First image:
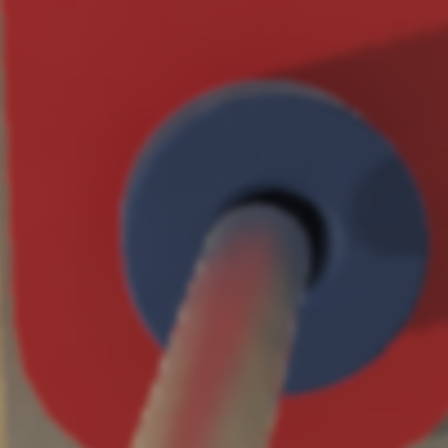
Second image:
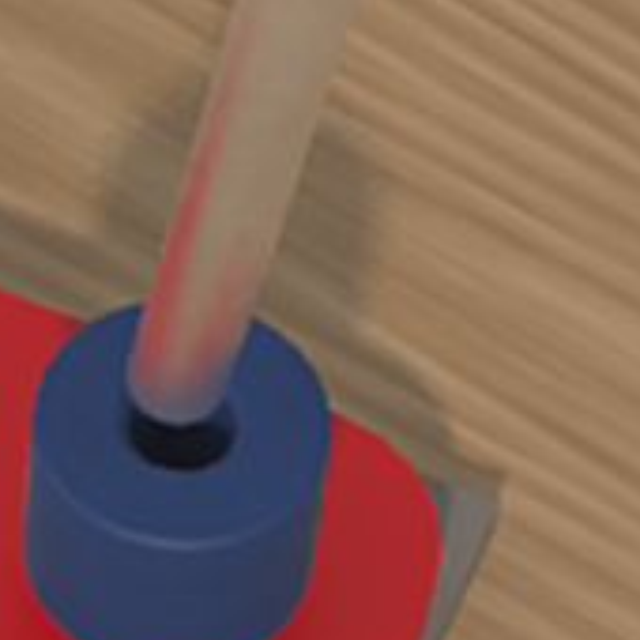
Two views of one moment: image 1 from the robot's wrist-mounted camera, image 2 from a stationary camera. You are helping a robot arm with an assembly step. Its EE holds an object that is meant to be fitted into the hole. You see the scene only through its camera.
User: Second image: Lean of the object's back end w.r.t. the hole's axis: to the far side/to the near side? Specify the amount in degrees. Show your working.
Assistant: If it were straight, the object would be seen about 34° from end-on
It's seen about 26° from end-on
Its back end leans 34 - 26 = 8° to the near side, so its tip points to the far side
Final answer: Near side, 8°

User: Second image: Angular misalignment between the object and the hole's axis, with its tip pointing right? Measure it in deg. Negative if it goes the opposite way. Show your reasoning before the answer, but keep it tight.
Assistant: Tip at [177, 376]
30 mm back along its center line: [244, 165]
If it were straight, that would be at [207, 96]
The difference has a component of 44.3 px right
At about 16.73 px/mm, that's 44.3 / 16.73 = 2.6 mm
Its back end leans asin(2.6 / 30) = 5° that way, so its tip points left
Final answer: -5

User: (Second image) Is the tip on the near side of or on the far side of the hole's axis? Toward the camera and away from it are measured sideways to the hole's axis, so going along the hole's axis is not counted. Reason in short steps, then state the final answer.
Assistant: Tip at [177, 376], hole at [181, 418]
Gap along the axis ≈ 6.7 mm
Pushed straight in, it lands at [170, 434]
Its miss has a component of 17.1 px to the near side
Scale that way ≈ 12.73 px/mm
Offset = 17.1 / 12.73 = 1.3 mm
Final answer: Near side

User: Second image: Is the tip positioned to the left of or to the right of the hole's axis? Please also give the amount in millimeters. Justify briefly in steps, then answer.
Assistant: Tip at [177, 376], hole at [181, 418]
Gap along the axis ≈ 6.7 mm
Pushed straight in, it lands at [170, 434]
Its miss has a component of 9.3 px left
Scale that way ≈ 15.31 px/mm
Offset = 9.3 / 15.31 = 0.6 mm
Final answer: Left, 0.6 mm
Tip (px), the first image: [257, 256]
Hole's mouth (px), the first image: [275, 246]
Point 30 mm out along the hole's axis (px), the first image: [302, 304]
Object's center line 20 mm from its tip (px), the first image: [232, 340]
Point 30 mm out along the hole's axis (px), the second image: [212, 146]
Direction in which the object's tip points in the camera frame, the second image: [-0.09, 0.37, 0.92]
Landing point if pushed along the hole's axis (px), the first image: [252, 244]
